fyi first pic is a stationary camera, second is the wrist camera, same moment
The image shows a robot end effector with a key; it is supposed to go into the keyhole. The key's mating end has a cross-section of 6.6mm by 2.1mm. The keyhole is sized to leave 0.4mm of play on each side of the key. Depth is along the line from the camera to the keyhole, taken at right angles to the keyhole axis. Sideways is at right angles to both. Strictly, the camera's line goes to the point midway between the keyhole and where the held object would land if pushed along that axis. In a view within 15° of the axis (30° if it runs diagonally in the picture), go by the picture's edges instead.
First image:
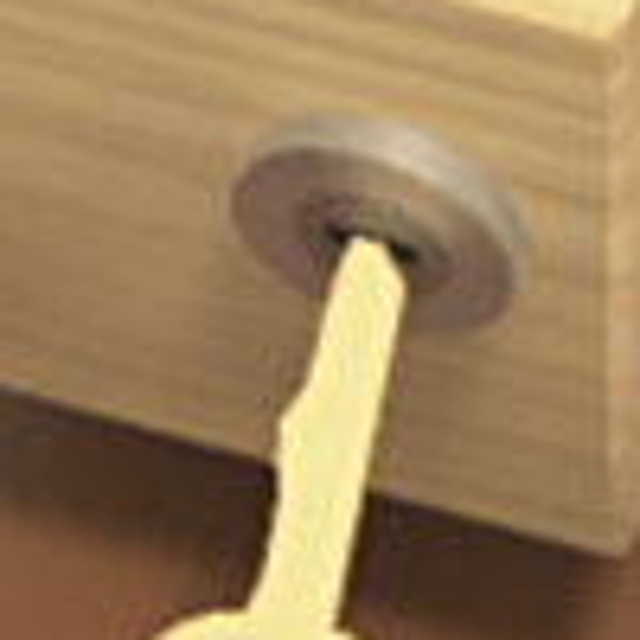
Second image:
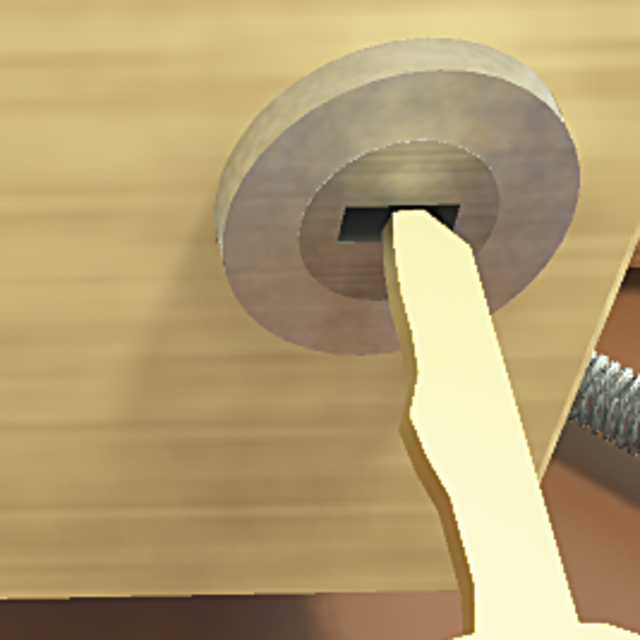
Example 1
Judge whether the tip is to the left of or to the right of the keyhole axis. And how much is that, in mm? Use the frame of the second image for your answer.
0 mm
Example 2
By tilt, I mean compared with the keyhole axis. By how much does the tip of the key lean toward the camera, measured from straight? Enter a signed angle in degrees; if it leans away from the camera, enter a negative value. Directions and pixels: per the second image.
19.9°
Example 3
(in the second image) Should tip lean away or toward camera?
away
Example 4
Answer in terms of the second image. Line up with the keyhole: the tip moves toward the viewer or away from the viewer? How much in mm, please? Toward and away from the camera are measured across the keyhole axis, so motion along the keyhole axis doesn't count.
Away, 1 mm
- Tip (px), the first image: x=368, y=245
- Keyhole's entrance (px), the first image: x=371, y=244
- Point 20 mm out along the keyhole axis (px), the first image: x=277, y=462
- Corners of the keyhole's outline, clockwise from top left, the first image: x=324, y=220, x=417, y=245, x=418, y=268, x=325, y=243
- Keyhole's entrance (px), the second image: x=397, y=223
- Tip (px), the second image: x=402, y=220
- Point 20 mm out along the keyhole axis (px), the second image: x=469, y=438
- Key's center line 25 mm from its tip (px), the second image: x=499, y=576
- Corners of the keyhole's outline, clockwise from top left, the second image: x=345, y=206, x=460, y=203, x=449, y=240, x=336, y=242
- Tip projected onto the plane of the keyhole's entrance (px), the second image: x=400, y=215
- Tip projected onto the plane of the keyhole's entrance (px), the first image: x=371, y=239
